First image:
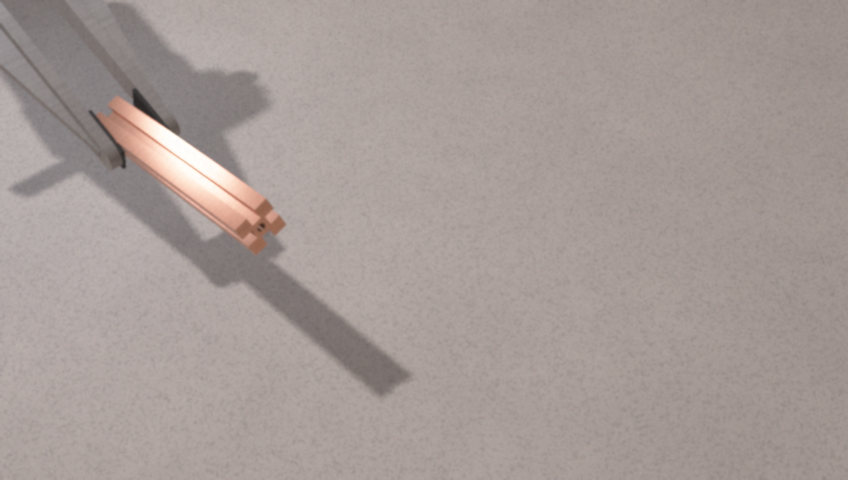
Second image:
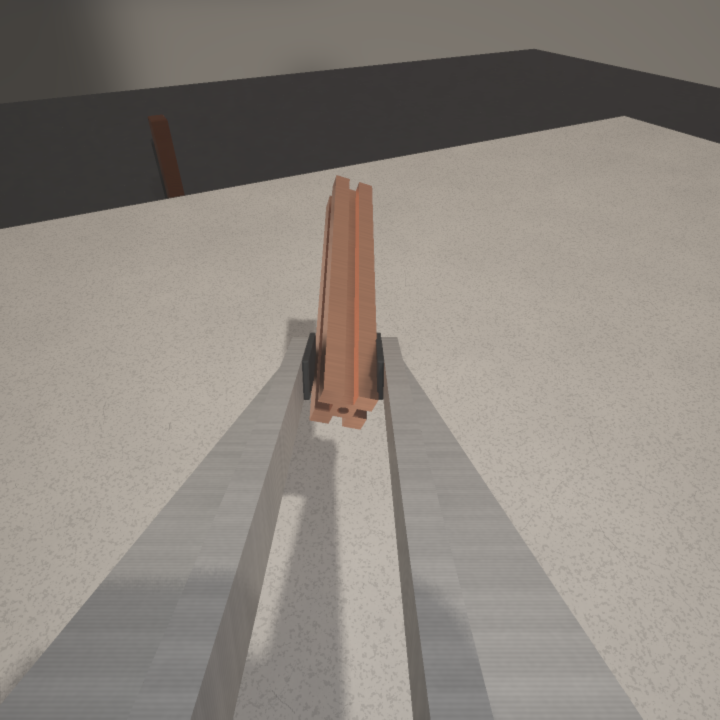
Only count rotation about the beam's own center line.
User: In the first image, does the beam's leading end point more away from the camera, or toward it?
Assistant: toward
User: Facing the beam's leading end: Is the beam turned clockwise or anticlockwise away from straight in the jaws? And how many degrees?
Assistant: anticlockwise, 19°
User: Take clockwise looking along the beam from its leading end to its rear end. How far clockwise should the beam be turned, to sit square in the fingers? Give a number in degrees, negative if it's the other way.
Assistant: 19
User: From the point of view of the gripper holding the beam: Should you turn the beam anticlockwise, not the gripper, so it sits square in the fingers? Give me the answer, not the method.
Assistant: yes
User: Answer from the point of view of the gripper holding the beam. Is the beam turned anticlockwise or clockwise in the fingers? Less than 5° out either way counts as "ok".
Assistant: clockwise
